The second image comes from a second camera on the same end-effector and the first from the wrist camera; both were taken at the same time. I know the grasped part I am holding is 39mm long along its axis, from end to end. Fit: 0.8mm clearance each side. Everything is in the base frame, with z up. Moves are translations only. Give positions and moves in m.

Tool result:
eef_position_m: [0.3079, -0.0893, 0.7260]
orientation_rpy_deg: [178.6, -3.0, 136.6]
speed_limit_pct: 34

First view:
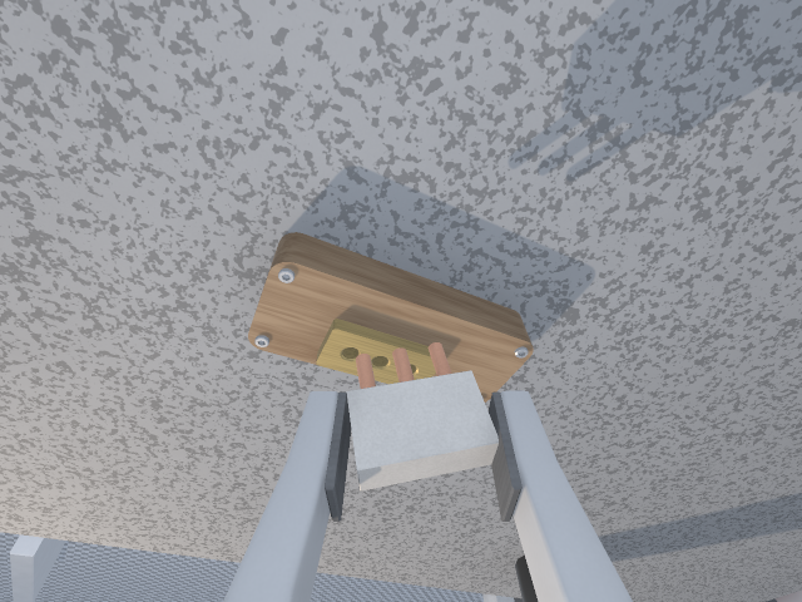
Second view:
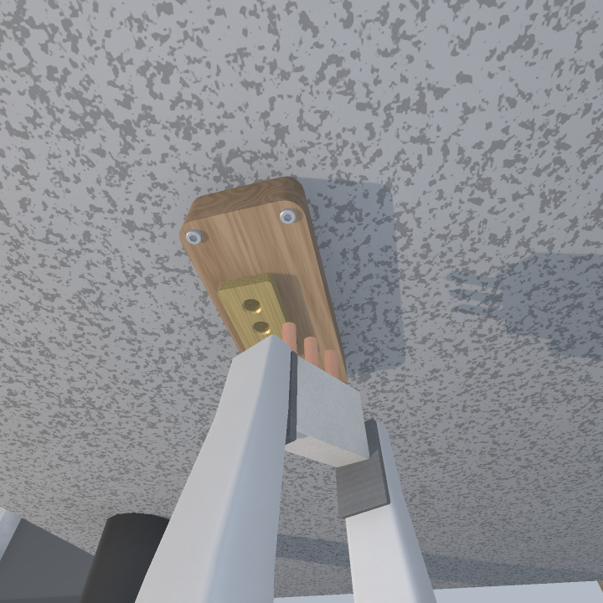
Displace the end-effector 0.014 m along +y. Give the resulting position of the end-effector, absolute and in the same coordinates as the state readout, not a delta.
[0.3079, -0.0753, 0.7260]
